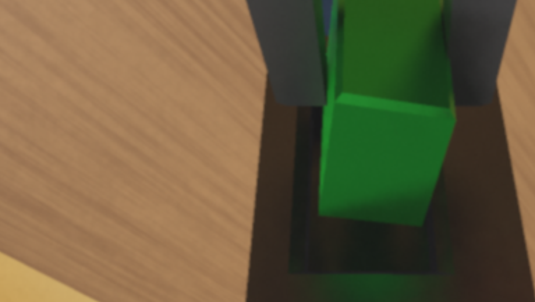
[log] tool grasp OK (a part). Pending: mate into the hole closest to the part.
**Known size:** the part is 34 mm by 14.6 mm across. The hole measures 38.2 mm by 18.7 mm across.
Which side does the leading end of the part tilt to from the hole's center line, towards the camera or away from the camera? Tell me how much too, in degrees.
1° towards
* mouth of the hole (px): (369, 163)
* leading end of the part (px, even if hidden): (369, 140)

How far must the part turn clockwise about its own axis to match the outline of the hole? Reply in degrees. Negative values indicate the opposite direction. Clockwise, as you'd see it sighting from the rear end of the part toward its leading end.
-1

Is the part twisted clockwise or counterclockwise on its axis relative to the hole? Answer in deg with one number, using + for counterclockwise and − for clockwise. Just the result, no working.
-1
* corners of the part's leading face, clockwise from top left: (330, 67), (407, 79), (414, 225), (324, 215)
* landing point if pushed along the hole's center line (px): (369, 146)
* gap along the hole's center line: 0.0011 m

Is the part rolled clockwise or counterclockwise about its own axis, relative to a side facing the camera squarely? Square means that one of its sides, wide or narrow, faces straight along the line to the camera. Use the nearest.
counterclockwise

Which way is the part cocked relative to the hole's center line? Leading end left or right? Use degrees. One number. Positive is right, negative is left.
-7

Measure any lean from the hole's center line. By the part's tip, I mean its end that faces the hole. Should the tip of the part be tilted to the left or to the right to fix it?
The tip should be tilted to the right.
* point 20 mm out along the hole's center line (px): (373, 51)
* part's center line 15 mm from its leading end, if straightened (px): (372, 59)

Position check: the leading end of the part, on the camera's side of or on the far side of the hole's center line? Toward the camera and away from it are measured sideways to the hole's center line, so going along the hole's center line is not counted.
far side

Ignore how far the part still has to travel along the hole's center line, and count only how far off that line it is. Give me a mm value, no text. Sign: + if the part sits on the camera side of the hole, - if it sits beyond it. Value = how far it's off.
-3.7
